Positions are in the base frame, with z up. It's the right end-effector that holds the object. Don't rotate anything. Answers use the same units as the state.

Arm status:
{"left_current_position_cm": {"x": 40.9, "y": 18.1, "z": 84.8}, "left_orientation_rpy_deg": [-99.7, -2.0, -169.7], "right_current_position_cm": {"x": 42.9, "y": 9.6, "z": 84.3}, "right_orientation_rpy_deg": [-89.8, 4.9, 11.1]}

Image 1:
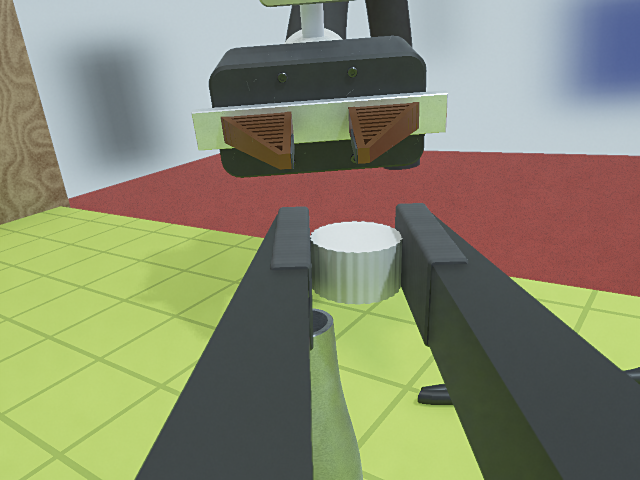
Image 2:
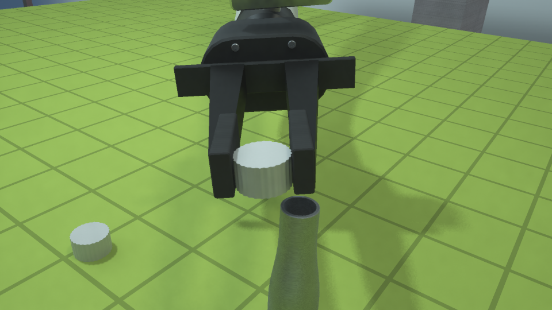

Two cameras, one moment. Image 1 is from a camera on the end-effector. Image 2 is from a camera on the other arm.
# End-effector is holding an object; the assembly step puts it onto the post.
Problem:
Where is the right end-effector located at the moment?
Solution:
{"x": 42.9, "y": 9.6, "z": 84.3}
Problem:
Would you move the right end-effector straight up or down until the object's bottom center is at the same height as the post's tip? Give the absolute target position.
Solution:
{"x": 42.9, "y": 9.6, "z": 83.3}
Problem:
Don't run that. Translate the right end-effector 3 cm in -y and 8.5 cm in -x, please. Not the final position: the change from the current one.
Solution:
{"x": -8.5, "y": -3.0, "z": 0.0}
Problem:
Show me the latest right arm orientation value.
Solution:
[-89.8, 4.9, 11.1]
